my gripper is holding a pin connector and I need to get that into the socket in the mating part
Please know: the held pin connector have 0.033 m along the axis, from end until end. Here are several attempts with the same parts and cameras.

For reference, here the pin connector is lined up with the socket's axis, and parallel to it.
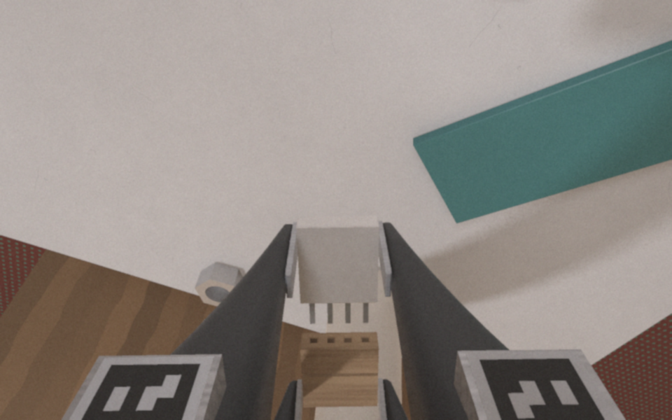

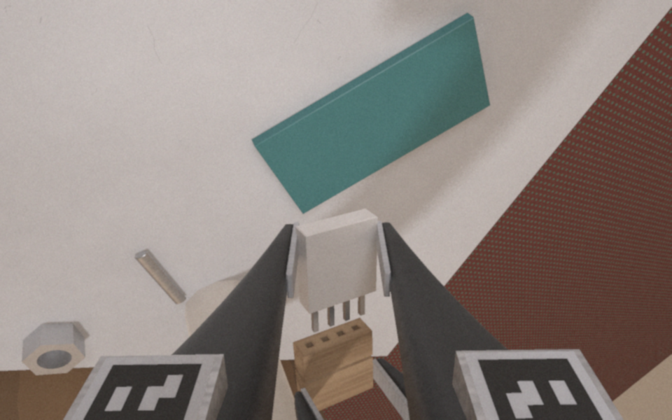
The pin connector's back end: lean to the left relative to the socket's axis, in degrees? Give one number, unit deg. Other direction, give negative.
-2
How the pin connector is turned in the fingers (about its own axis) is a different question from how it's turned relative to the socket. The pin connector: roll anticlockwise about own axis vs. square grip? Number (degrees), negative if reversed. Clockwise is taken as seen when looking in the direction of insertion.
29
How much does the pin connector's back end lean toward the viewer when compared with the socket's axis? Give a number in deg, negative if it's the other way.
0
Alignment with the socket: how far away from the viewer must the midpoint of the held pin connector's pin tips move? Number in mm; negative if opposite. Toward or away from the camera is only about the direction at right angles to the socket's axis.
0.7
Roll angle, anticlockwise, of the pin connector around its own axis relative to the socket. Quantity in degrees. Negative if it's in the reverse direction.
1

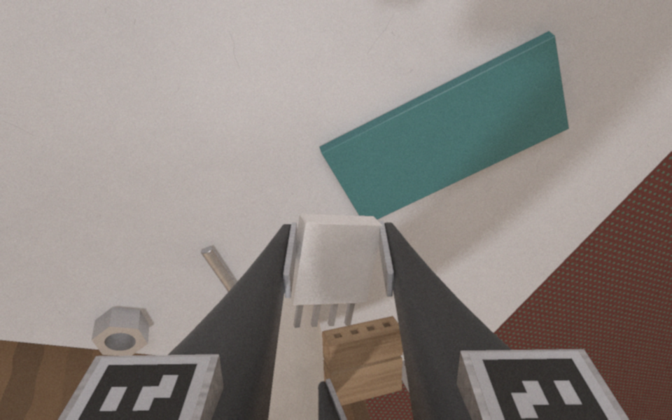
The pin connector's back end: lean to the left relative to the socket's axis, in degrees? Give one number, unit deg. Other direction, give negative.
-11
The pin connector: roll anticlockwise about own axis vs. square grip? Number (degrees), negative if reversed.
19
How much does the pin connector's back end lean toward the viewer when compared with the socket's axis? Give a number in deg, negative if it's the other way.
-3
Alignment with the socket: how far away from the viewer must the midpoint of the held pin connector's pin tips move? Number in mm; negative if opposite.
3.2
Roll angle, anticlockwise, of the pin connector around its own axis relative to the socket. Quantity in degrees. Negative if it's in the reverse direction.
0

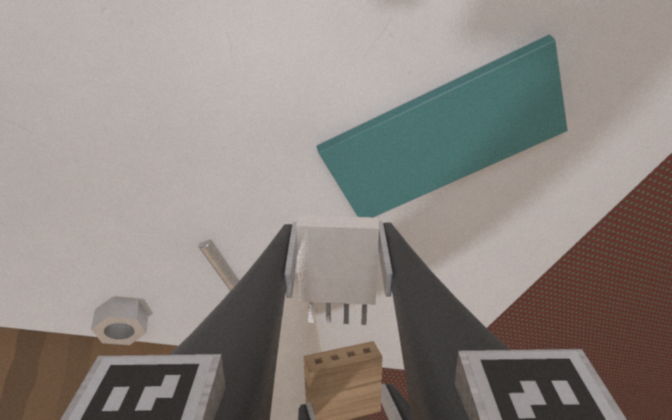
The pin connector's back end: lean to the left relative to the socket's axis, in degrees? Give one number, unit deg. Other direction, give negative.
-1
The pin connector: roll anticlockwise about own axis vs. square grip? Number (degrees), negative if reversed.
-4
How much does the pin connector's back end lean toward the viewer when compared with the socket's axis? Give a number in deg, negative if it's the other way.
0
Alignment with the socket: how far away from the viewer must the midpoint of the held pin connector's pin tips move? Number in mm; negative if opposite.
0.9
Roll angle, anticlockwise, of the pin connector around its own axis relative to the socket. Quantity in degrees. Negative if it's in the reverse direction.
-21

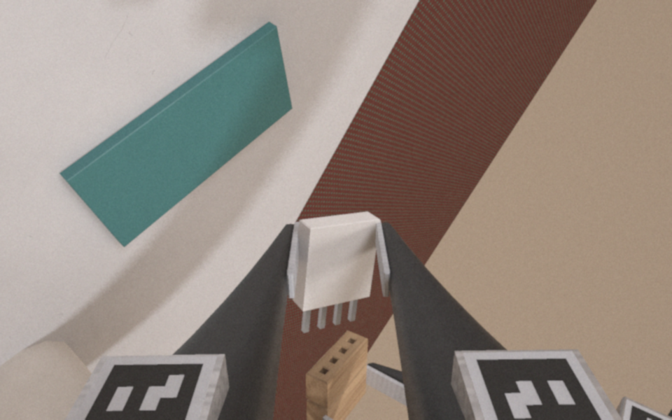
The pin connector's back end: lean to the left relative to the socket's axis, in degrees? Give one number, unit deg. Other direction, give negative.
-5
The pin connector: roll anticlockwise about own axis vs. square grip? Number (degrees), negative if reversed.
31
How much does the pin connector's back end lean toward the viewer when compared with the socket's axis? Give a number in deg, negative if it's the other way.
-6
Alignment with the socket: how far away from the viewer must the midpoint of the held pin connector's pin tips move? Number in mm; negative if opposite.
0.5
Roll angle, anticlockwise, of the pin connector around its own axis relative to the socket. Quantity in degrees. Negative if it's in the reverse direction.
-27

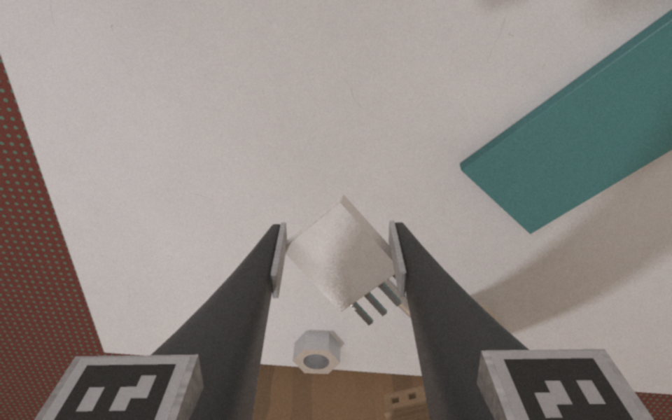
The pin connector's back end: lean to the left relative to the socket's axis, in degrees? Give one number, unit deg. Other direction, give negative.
23
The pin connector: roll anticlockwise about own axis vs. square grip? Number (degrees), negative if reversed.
-14
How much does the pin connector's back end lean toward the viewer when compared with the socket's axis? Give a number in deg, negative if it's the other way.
-9
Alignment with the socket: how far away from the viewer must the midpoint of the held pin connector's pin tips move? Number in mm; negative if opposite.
-0.2
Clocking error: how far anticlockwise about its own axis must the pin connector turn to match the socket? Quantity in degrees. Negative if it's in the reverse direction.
8

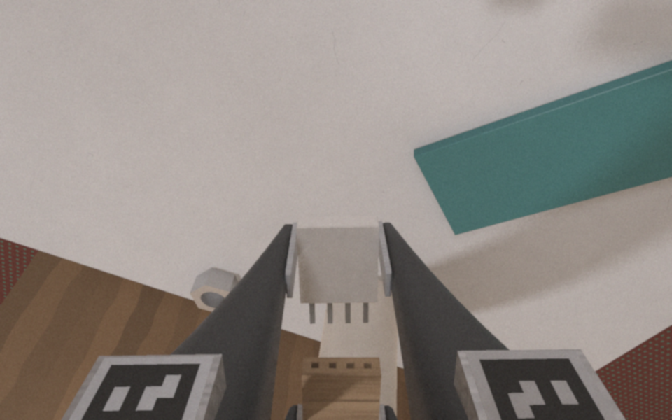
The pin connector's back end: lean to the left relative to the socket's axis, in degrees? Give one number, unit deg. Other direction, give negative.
1
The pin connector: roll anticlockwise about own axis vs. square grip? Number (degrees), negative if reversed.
0
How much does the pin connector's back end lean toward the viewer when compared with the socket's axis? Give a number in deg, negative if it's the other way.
0
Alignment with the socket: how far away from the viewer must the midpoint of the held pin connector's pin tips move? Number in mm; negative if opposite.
-4.8
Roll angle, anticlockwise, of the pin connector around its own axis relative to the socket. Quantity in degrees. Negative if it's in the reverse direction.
0

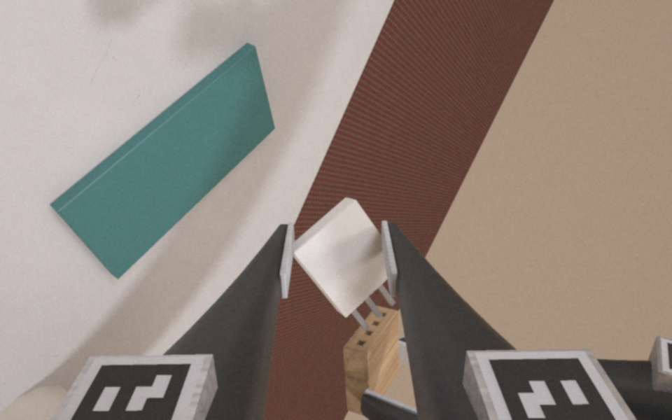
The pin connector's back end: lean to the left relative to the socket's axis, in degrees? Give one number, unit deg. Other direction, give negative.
30
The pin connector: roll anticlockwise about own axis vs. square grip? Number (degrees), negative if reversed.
27
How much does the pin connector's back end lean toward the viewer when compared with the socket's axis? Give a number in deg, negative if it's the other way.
3
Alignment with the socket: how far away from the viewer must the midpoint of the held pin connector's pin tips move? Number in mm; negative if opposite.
1.6
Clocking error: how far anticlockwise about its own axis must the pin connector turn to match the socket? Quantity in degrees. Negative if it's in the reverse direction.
36
